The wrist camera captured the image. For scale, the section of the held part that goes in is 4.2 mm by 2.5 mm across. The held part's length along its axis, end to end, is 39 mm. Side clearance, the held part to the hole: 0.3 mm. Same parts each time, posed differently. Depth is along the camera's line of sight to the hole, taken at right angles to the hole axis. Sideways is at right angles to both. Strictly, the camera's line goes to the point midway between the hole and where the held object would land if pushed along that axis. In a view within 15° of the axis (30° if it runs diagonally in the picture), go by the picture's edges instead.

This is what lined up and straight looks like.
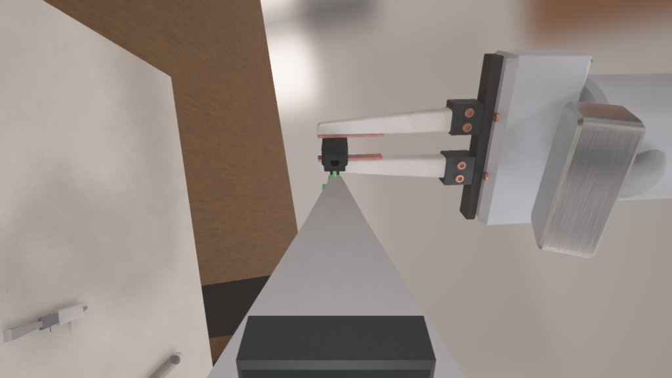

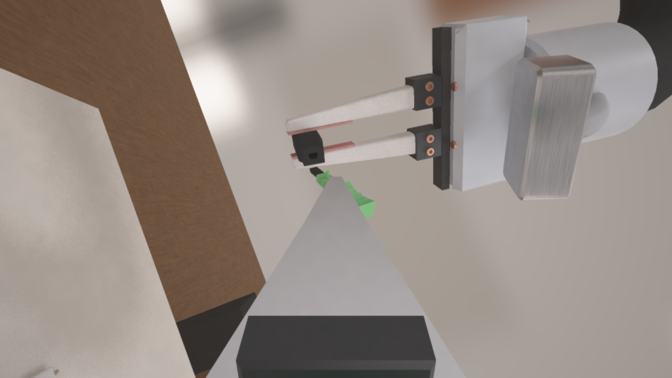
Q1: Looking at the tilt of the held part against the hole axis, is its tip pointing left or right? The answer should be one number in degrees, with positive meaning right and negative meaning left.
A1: -17.3
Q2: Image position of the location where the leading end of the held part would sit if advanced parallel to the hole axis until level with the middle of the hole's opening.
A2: (308, 160)
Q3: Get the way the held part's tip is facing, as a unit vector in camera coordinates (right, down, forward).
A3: [-0.55, -0.46, 0.70]

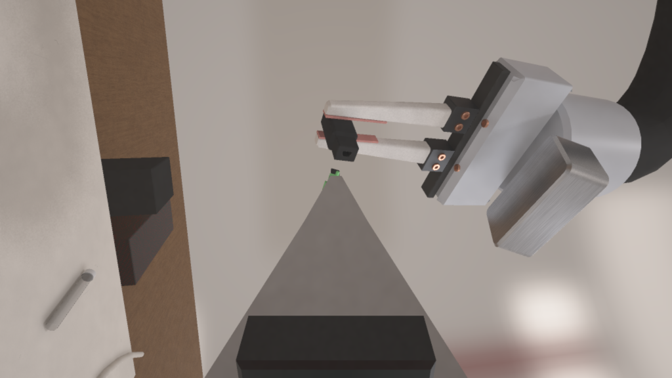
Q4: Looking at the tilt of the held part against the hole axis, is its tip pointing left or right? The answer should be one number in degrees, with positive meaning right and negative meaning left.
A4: 5.5
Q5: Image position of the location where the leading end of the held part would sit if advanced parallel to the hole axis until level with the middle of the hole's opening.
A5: (330, 156)
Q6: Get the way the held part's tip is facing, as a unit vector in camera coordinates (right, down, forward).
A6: [0.00, -0.43, 0.90]

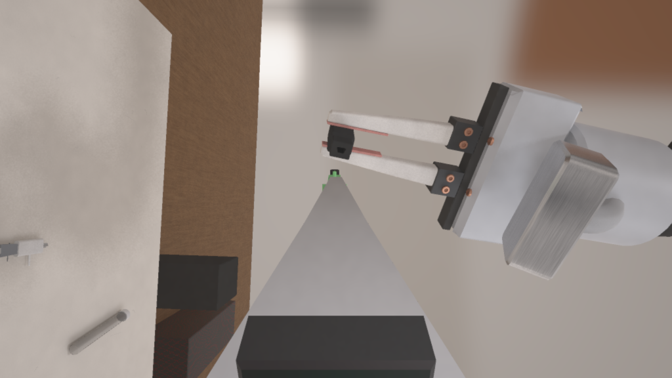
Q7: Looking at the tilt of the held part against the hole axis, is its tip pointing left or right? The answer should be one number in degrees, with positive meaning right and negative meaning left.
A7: 0.0
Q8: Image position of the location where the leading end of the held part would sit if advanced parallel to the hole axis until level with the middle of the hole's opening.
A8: (334, 154)
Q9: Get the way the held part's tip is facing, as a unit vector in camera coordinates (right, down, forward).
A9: [0.00, -0.43, 0.90]

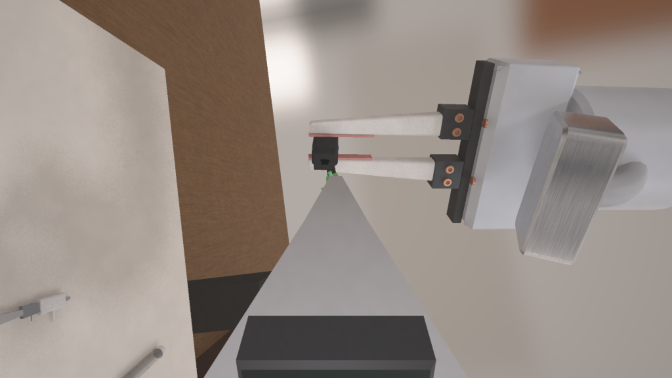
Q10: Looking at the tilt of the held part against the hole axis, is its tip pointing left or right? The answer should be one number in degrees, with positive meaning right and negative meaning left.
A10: -4.3
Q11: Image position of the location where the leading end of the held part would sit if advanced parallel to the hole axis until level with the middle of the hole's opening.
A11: (331, 161)
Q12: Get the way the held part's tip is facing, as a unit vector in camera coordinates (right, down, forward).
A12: [-0.08, -0.44, 0.89]

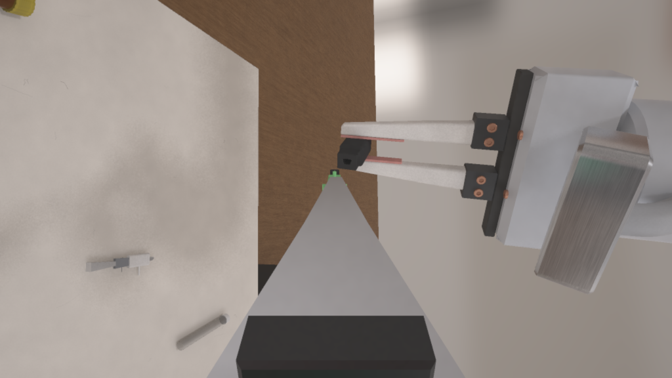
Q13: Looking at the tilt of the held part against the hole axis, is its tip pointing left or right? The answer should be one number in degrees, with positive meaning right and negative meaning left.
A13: -15.4
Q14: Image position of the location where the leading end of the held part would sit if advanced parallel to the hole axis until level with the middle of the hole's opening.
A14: (347, 153)
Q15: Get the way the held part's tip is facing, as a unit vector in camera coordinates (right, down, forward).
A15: [0.00, -0.43, 0.90]

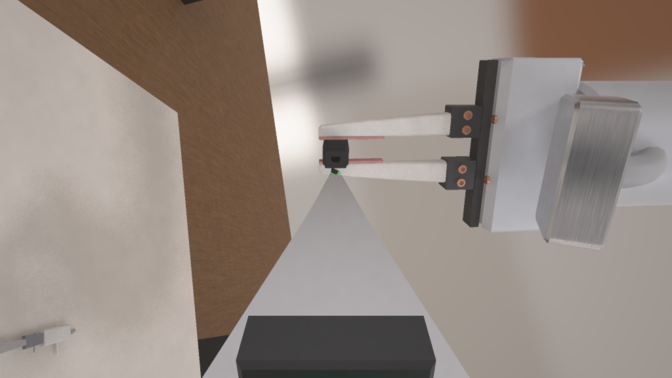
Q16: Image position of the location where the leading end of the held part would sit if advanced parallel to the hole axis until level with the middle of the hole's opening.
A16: (334, 165)
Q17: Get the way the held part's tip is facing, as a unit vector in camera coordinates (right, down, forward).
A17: [0.00, -0.43, 0.90]

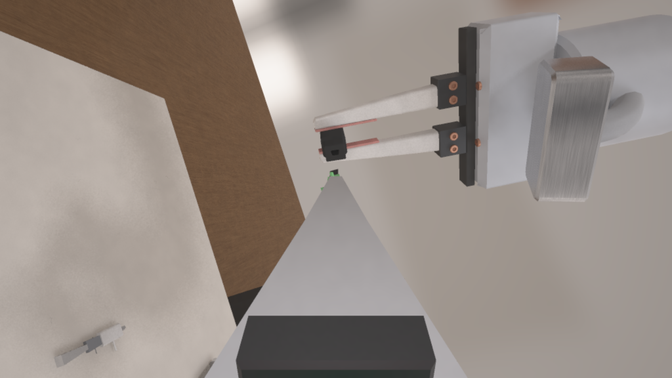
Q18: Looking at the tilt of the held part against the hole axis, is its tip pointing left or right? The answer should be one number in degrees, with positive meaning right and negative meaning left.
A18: 3.3
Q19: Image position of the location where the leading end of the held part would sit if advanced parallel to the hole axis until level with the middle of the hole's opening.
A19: (332, 152)
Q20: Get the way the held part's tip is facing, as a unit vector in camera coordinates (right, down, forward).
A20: [0.00, -0.43, 0.90]
